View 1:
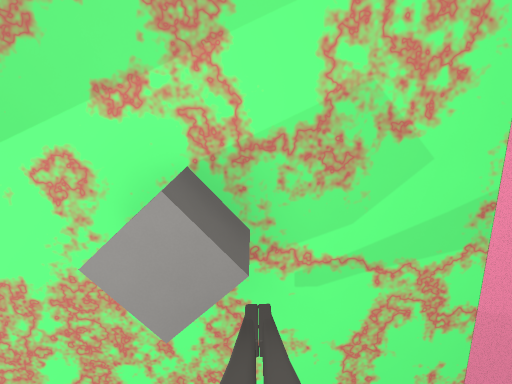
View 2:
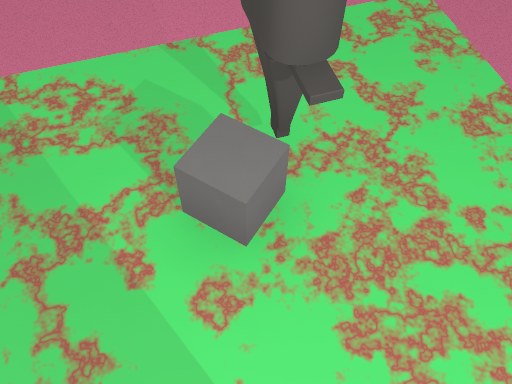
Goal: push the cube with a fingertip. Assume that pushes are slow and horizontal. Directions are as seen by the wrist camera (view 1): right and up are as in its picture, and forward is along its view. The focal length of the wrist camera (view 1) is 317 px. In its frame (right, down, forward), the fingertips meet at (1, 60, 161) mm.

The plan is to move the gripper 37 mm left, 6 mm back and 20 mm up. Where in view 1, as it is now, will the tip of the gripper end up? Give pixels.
(182, 275)

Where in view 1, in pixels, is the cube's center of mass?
(177, 246)

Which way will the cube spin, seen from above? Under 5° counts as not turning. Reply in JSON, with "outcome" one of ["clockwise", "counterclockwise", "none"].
{"outcome": "clockwise"}

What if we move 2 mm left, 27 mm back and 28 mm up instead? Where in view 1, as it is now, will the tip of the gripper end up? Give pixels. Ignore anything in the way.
(252, 267)

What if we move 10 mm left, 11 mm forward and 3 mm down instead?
(239, 308)
